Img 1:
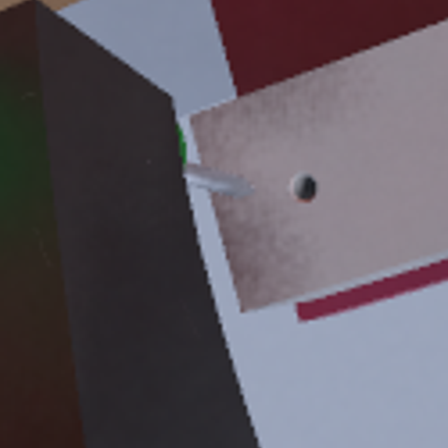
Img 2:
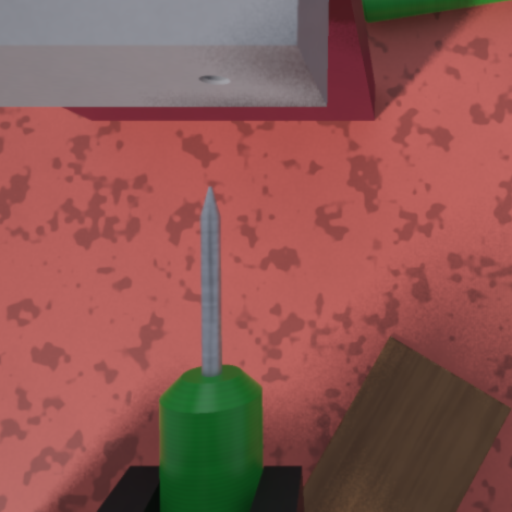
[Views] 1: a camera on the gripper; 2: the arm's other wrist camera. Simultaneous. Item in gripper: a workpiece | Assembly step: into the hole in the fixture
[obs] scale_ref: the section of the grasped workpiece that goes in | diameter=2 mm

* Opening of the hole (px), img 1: x=303, y=187
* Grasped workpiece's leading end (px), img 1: x=254, y=191
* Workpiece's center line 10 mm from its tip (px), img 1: x=199, y=176
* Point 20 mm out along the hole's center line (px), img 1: x=207, y=191
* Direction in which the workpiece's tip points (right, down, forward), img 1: [0.59, 0.27, 0.76]
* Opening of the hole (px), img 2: x=214, y=80
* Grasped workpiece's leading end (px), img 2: x=210, y=186
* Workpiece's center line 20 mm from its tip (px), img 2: x=212, y=387
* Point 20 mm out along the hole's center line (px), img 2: x=206, y=280
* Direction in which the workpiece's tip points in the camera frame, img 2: [0.00, -1.00, -0.03]
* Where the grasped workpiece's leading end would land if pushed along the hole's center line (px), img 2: x=214, y=79
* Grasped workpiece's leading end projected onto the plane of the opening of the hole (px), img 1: x=303, y=188
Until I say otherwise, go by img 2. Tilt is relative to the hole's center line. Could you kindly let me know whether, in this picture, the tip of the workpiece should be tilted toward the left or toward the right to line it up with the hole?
The tip should be tilted toward the right.
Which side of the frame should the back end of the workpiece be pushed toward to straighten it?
Left
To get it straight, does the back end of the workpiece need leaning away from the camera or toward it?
Toward the camera
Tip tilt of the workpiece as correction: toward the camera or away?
As correction, the tip should be tilted 8° away from the camera.
